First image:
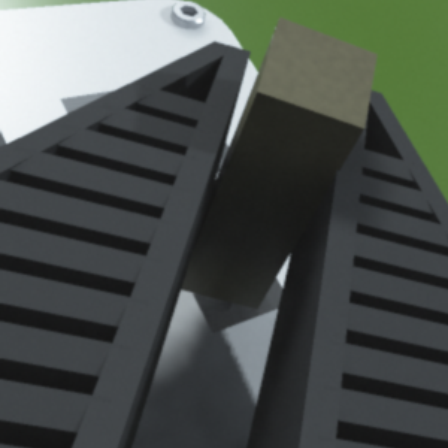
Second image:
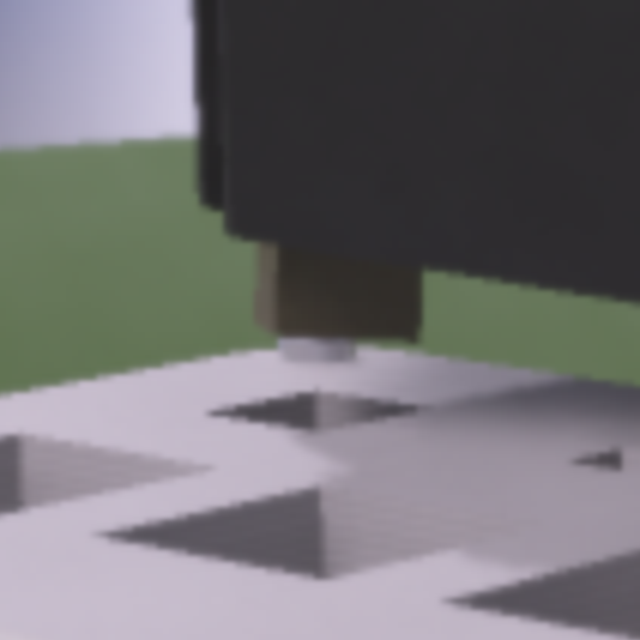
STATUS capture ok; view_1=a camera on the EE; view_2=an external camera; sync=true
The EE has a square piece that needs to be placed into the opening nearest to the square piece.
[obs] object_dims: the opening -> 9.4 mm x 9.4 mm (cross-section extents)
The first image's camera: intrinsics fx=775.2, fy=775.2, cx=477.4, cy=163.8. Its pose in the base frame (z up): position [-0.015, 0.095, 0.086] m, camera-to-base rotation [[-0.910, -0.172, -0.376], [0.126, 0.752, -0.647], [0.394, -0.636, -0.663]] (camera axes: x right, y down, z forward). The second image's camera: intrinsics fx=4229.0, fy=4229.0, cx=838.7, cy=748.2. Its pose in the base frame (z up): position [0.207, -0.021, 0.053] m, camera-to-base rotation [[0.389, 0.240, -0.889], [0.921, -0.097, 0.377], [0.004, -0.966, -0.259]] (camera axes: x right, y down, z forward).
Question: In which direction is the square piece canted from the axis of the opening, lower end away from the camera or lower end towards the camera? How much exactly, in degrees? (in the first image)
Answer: away, 5 deg
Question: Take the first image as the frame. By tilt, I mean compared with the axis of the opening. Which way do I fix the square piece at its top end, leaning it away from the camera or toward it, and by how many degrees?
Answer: Away from the camera, 5°
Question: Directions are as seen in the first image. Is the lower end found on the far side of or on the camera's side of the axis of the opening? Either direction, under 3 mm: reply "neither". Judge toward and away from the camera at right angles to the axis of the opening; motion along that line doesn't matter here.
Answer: neither
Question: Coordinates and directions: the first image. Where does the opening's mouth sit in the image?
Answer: (234, 283)
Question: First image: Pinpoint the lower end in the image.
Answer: (227, 265)
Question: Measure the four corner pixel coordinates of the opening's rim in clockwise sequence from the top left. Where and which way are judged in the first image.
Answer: (176, 263), (254, 239), (291, 303), (212, 333)
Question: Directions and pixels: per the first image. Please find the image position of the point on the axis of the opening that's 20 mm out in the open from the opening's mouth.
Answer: (274, 171)
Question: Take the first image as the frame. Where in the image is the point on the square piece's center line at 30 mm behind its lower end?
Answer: (311, 91)
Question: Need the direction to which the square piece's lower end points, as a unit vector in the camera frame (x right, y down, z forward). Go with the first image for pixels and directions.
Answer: [-0.45, 0.55, 0.70]
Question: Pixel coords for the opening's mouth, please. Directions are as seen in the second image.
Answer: (316, 410)
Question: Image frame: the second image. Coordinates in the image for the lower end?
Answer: (336, 332)
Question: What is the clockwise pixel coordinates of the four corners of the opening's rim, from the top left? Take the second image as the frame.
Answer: (199, 413), (315, 390), (433, 408), (317, 432)
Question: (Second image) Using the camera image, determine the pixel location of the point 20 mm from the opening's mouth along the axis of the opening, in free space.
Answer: (307, 58)
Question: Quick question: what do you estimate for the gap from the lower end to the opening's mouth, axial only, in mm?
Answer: 4.7 mm
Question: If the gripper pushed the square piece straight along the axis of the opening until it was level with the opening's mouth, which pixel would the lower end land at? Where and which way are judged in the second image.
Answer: (338, 414)
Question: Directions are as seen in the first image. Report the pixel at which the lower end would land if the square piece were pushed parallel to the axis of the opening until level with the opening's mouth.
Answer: (220, 288)
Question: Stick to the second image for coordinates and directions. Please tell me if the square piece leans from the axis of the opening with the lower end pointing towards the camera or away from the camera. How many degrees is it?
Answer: towards, 4 deg
